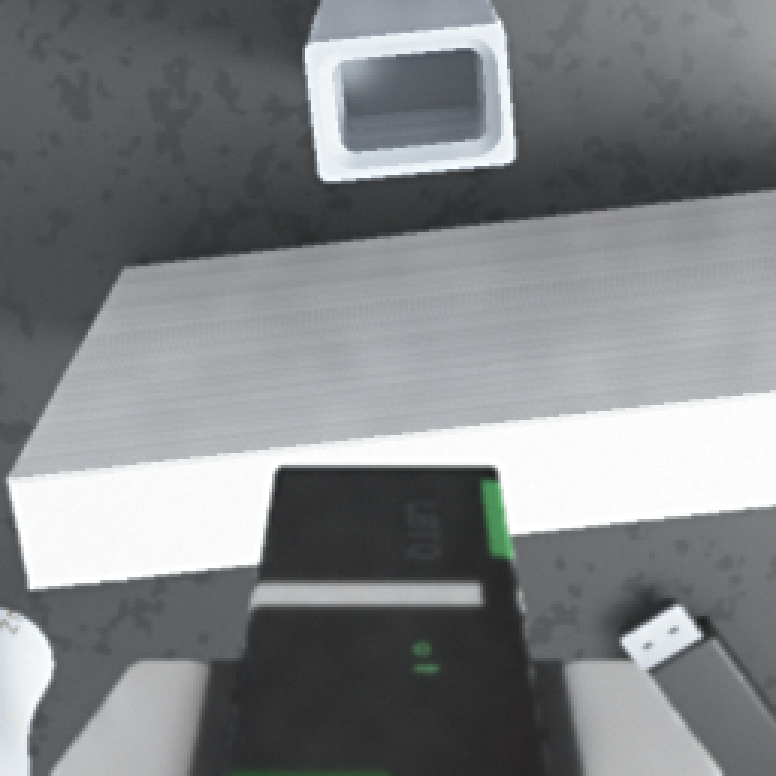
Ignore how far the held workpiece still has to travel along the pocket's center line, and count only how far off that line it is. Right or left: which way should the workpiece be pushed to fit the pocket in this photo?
It should be pushed to the right.

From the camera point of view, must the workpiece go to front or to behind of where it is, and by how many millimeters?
To front, 16 mm

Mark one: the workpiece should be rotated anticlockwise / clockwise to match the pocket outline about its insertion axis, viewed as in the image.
anticlockwise

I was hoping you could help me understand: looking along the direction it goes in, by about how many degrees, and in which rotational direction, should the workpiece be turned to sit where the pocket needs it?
6° counterclockwise

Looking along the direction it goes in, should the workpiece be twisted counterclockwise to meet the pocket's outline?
Yes.
